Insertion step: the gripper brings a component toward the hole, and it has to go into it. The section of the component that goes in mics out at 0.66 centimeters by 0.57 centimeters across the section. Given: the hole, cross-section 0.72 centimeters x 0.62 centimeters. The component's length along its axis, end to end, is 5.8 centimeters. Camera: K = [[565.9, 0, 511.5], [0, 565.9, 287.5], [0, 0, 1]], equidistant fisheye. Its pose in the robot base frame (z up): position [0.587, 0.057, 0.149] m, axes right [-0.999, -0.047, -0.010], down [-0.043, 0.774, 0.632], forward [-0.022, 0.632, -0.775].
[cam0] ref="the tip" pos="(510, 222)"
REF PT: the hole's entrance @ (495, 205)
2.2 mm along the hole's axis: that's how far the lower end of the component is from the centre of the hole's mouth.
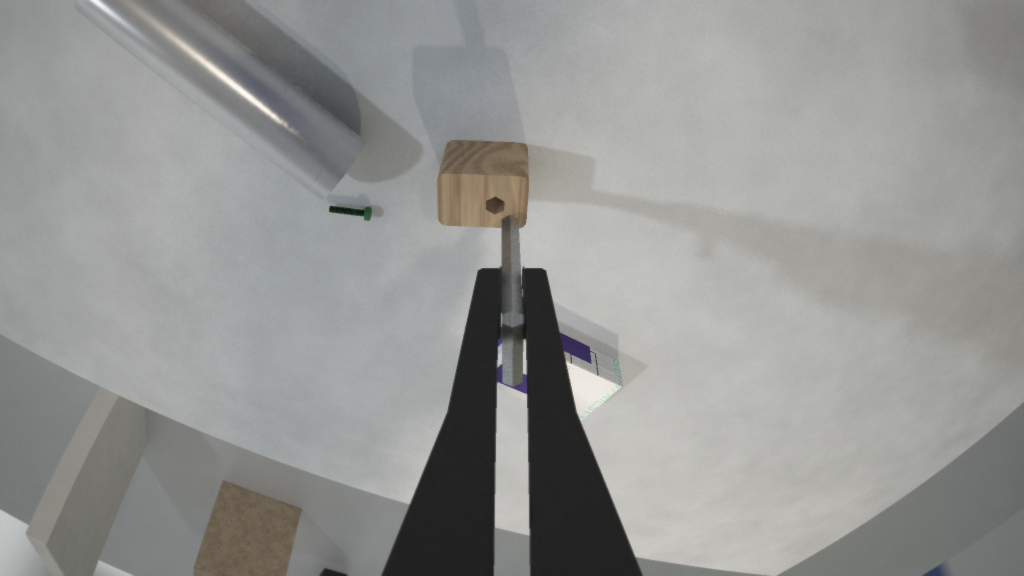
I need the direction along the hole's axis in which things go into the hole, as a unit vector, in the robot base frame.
[0.00, 0.00, -1.00]
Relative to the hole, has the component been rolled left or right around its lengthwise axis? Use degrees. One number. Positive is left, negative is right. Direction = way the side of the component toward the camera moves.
3
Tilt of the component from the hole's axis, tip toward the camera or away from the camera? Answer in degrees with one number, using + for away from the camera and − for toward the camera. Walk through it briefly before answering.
Tip at (510, 222)
50 mm back along its center line: (512, 316)
If it were straight, that would be at (507, 321)
The difference has a component of 4.5 px toward the camera
At about 2.71 px/mm, that's 4.5 / 2.71 = 1.7 mm
Its rear end leans asin(1.7 / 50) = 2° that way, so its tip points away from the camera
Answer: 2
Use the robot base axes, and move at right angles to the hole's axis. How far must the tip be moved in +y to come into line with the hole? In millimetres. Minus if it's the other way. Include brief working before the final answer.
Move right ≈ -5.4 mm, along [-1.00, 0.00, 0.00]
Move away from the camera ≈ -5.1 mm, along [0.00, 1.00, 0.00]
y: -5.4 × 0.0 + -5.1 × 1.0 = -5.1 mm
Answer: -5.1
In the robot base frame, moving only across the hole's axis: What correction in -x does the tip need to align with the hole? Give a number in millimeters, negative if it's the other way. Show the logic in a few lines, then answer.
Move right ≈ -5.4 mm, along [-1.00, 0.00, 0.00]
Move away from the camera ≈ -5.1 mm, along [0.00, 1.00, 0.00]
x: -5.4 × -1.0 + -5.1 × 0.0 = 5.4 mm
Answer: -5.4
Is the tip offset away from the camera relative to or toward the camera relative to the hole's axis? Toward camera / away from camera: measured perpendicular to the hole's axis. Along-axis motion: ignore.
Away
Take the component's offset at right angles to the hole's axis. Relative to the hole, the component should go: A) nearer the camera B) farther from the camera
A
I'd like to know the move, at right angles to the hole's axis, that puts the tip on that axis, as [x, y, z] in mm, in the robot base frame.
[5.4, -5.1, 0.0]
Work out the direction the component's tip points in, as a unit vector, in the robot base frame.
[0.02, 0.03, -1.00]
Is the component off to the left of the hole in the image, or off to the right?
It's off to the right.
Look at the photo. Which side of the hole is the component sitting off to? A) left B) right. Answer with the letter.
B
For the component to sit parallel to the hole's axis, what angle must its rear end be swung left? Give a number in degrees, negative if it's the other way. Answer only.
1
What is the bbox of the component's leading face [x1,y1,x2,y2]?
[501, 214, 518, 230]
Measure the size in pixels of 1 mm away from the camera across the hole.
2.5
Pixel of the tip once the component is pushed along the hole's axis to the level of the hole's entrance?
(510, 218)
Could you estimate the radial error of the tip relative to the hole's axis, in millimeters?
7.4 mm
